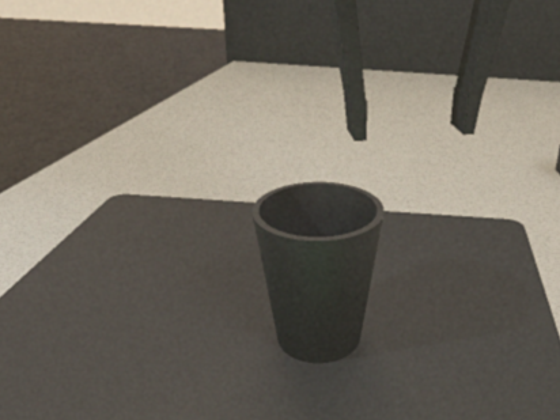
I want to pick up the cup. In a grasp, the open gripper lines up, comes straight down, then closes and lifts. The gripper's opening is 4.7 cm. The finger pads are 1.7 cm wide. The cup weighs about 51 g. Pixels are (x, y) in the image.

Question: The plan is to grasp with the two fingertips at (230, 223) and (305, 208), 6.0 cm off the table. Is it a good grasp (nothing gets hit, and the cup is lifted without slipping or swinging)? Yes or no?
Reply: No
